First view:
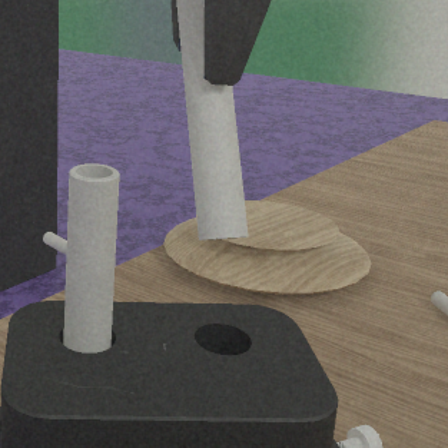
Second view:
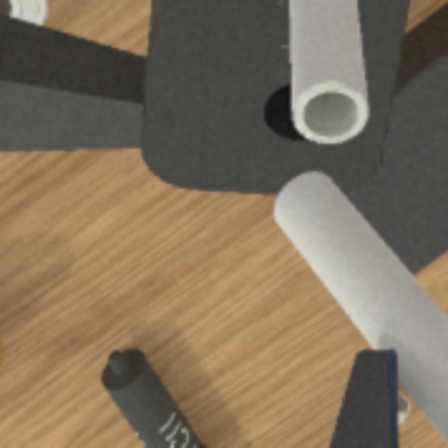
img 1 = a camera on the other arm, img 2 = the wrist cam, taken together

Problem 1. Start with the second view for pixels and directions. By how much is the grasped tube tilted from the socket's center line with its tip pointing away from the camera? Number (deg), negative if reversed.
1
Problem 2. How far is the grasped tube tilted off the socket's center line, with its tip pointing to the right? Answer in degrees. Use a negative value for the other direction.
-27
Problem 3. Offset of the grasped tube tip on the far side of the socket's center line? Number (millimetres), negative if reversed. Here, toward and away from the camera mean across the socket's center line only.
-1
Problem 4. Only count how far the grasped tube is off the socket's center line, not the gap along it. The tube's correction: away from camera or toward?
Away from the camera.
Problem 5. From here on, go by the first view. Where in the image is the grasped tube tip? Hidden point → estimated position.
(223, 238)
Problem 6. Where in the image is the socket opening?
(222, 338)
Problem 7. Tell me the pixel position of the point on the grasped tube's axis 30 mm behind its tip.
(204, 49)
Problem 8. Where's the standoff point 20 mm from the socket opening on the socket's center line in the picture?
(233, 221)
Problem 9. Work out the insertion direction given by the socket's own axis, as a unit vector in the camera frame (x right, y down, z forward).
[-0.04, 0.97, 0.23]
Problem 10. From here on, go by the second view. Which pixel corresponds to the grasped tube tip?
(303, 200)
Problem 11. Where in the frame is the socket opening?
(299, 112)
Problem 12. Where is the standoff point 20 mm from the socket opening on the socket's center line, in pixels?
(303, 227)
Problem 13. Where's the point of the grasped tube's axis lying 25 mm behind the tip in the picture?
(426, 351)
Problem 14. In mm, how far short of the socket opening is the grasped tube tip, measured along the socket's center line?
17 mm
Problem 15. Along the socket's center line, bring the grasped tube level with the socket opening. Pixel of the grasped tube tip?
(300, 103)
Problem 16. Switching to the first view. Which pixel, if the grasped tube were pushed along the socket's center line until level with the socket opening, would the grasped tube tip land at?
(214, 339)
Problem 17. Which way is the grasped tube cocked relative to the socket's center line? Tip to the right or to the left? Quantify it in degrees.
Right, 11 deg
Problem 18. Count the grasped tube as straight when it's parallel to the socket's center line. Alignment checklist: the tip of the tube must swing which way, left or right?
left
